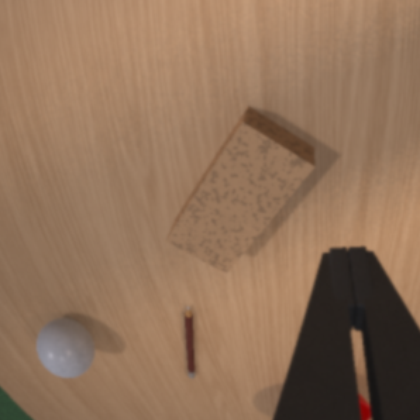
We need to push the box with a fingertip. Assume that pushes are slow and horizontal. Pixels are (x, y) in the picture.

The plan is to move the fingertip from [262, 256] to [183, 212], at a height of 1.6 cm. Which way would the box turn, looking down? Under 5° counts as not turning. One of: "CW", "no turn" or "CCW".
CW
